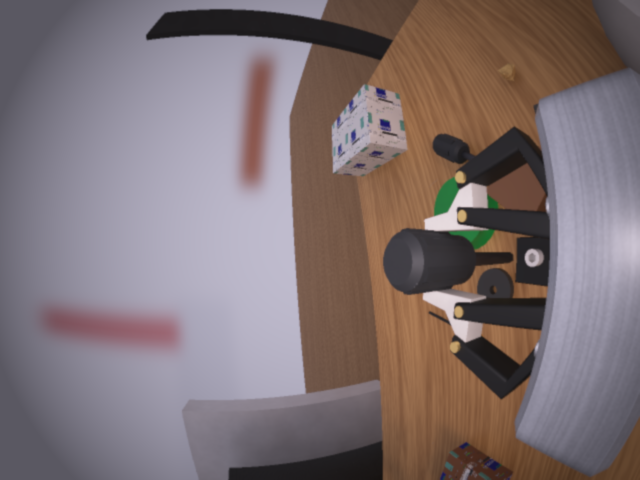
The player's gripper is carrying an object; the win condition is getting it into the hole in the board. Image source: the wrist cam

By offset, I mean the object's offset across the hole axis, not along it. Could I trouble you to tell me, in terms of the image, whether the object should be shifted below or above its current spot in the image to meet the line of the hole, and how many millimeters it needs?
Below, 2 mm
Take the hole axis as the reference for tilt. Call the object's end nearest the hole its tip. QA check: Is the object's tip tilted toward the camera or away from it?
The tip is tilted 5° away from the camera.
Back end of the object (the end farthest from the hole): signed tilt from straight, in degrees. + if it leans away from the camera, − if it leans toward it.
-5°
